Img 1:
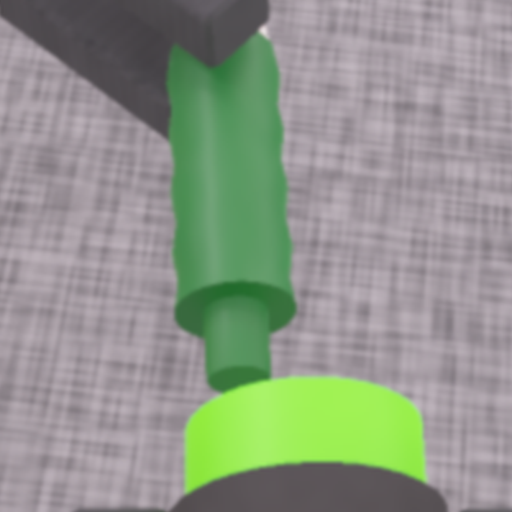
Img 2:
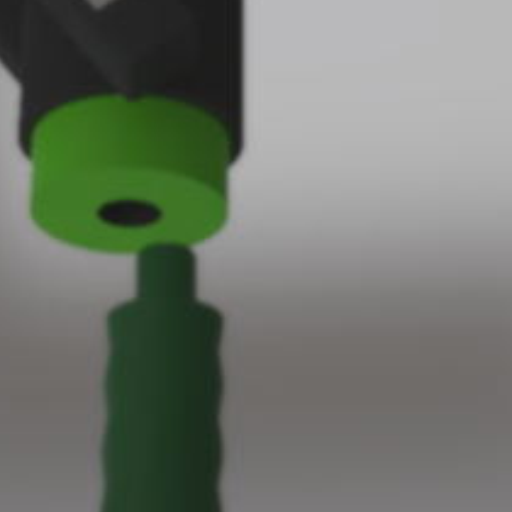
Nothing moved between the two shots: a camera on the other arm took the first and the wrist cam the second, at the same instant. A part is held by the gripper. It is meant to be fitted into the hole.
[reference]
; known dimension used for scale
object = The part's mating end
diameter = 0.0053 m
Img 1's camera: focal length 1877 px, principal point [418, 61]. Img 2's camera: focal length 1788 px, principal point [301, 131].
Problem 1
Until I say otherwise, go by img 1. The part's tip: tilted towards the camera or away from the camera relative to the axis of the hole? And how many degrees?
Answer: 0°
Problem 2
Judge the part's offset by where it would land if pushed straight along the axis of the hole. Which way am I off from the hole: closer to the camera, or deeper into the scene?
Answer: Deeper into the scene.
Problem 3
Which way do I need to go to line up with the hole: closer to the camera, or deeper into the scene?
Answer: Closer to the camera.
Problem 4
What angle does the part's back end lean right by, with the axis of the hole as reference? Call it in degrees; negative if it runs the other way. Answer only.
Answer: -2
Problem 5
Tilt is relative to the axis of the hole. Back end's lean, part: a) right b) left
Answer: b
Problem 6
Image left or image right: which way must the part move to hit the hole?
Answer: Image right
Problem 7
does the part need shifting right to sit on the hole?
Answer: yes
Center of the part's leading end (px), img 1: [239, 380]
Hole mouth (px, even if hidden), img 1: [304, 431]
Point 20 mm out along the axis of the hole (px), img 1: [297, 211]
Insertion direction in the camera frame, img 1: [0.07, 0.80, -0.60]
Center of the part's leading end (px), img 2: [166, 255]
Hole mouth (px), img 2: [129, 213]
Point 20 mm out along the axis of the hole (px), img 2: [123, 423]
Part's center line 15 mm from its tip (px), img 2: [163, 418]
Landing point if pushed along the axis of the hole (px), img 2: [167, 188]
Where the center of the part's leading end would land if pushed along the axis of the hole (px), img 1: [239, 455]
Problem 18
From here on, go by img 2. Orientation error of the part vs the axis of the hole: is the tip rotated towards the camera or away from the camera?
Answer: Away
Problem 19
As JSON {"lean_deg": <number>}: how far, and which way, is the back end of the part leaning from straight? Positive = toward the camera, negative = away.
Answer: {"lean_deg": 2}
